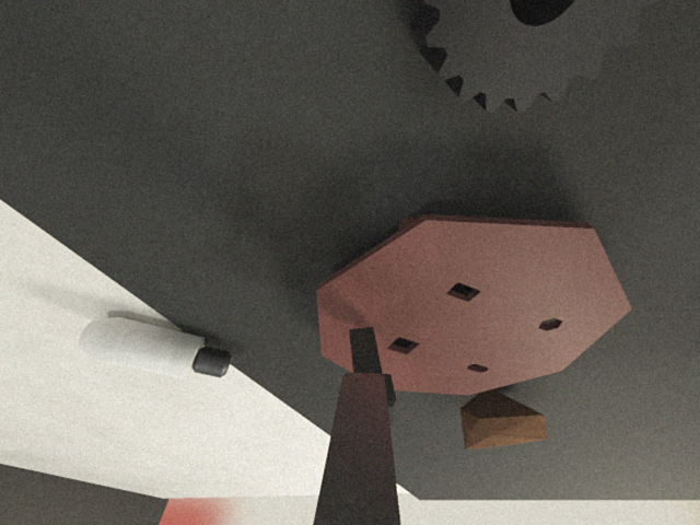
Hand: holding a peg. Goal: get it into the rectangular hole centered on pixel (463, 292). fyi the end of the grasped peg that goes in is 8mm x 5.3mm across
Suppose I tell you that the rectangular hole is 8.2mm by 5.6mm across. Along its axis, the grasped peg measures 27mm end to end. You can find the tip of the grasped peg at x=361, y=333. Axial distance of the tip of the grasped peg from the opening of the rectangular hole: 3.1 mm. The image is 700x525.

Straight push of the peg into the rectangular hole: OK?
No. Swing the peg's rear end 10 deg left and 6 deg farther from the camera, pivoting on its tip. Turn it 27 deg clockwise, as seen from its rear end. Move the peg 32 mm right and 12 mm closer to the camera. Then guide it straight in.
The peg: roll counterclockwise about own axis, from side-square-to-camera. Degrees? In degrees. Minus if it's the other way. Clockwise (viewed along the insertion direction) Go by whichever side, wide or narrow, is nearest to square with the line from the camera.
-4
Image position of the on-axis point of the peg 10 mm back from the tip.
x=365, y=359
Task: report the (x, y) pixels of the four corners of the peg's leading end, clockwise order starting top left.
x=348, y=329, x=373, y=326, x=373, y=337, x=349, y=340
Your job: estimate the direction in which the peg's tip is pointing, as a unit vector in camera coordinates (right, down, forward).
[-0.09, -0.57, 0.82]
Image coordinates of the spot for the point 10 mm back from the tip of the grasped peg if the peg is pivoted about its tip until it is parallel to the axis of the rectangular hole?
x=360, y=362
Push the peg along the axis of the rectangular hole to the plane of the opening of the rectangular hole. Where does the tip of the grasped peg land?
x=361, y=325
